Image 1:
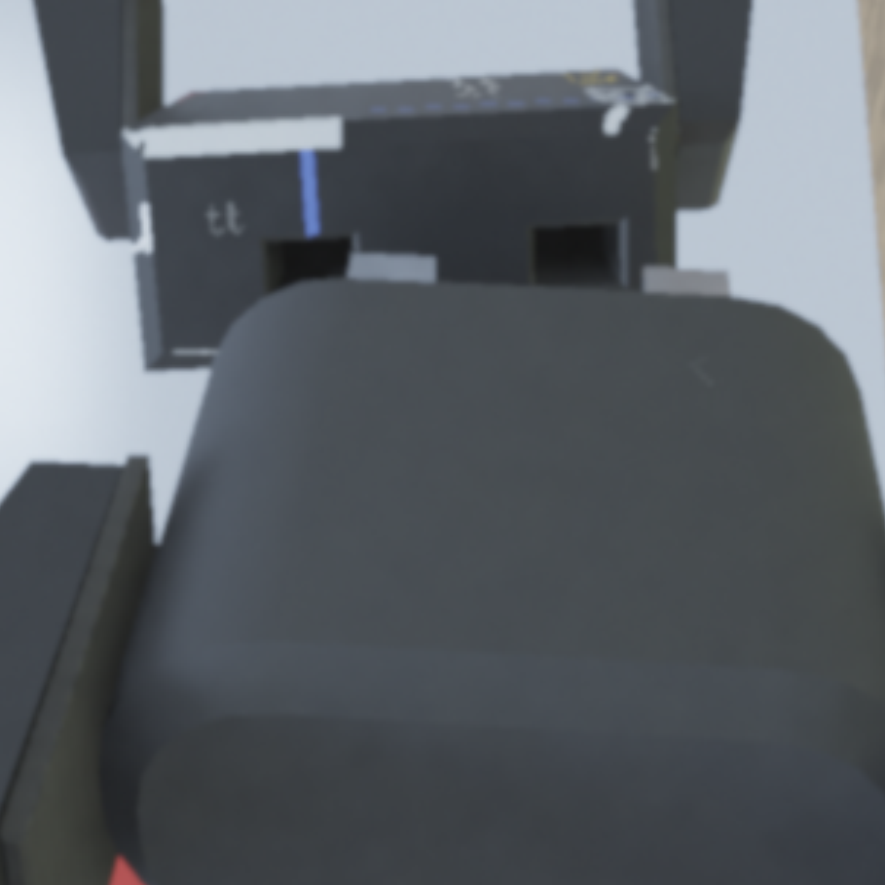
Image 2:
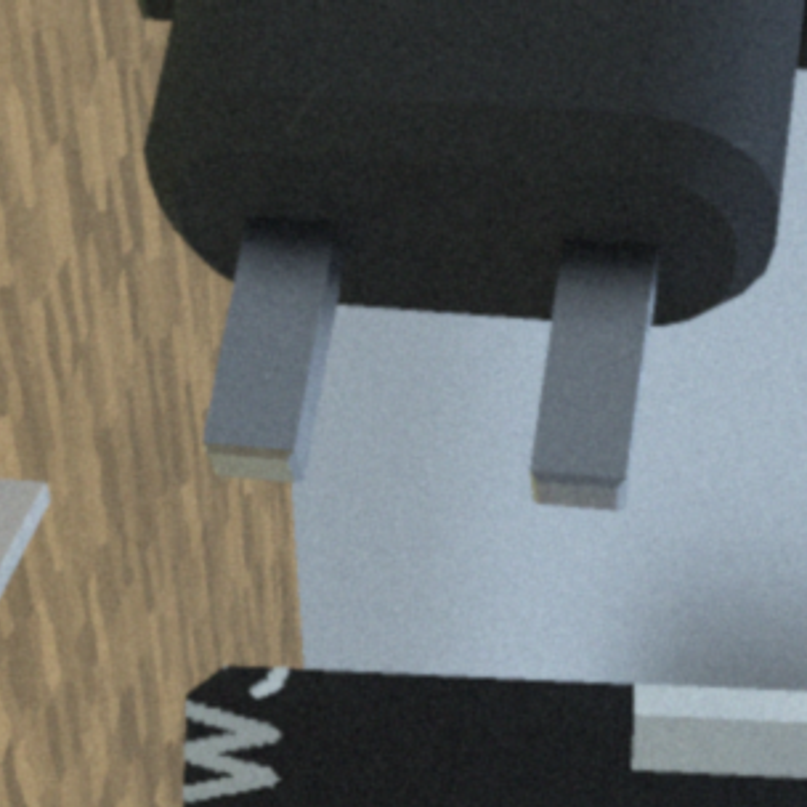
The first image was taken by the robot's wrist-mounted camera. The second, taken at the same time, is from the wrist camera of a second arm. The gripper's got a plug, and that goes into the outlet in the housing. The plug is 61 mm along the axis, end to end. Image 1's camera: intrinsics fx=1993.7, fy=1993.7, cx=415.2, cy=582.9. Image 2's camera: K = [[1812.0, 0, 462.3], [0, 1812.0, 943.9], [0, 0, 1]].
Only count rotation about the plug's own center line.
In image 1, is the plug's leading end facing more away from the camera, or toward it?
away
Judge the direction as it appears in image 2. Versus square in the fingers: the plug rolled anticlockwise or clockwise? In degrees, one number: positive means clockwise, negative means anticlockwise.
0
